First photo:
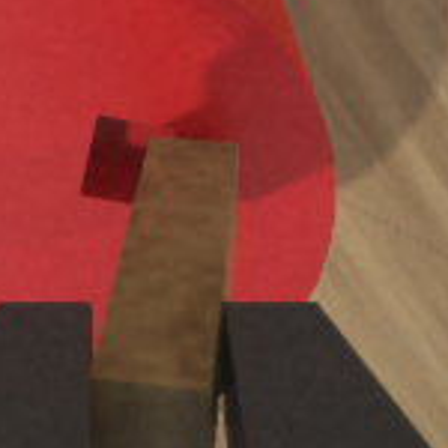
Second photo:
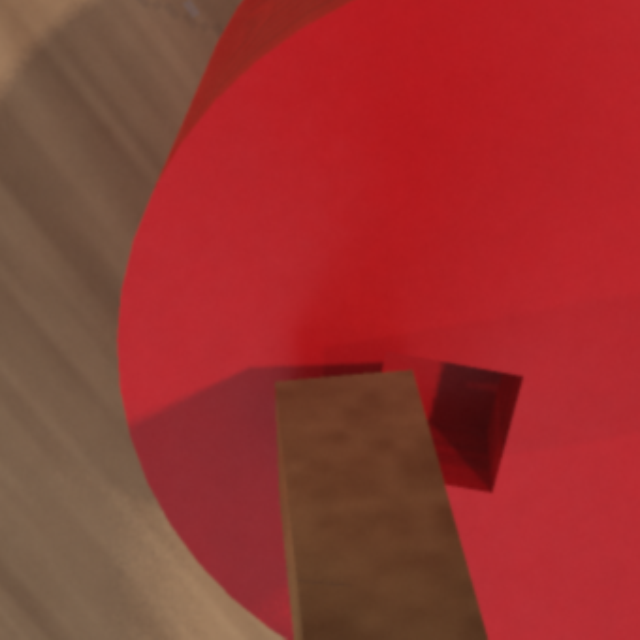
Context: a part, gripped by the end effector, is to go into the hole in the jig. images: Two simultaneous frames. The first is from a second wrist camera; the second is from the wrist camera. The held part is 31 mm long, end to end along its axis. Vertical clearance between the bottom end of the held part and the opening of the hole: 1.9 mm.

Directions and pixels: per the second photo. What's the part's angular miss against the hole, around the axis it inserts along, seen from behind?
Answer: 12.1 degrees counterclockwise
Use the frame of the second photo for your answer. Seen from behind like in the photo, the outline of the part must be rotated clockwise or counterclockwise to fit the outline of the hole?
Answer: clockwise
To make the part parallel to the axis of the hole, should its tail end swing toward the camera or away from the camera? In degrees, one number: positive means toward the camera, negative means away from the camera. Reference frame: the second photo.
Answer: 1.1
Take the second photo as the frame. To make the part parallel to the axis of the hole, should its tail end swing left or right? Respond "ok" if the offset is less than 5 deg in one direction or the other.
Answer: Left
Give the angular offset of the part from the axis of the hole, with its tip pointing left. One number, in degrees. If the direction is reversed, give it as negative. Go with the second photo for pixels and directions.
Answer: 8.6
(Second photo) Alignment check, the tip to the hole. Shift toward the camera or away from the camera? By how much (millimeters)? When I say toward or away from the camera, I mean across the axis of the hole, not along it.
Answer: Away, 0.4 mm
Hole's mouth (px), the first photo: [132, 163]
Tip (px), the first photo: [194, 180]
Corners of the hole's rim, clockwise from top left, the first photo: [97, 114], [185, 131], [166, 211], [79, 194]
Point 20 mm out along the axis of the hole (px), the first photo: [136, 312]
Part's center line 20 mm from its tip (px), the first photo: [168, 327]
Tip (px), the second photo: [345, 434]
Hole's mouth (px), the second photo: [440, 423]
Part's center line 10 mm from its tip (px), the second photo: [367, 555]
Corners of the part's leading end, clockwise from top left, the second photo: [274, 381], [412, 369], [412, 485], [279, 498]
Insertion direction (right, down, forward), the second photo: [-0.01, -0.32, 0.95]
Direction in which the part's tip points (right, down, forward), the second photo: [-0.16, -0.34, 0.93]
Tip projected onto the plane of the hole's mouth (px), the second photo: [346, 416]
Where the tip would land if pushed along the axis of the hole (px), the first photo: [192, 169]
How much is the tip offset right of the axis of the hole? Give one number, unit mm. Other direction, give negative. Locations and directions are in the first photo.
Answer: 5.1
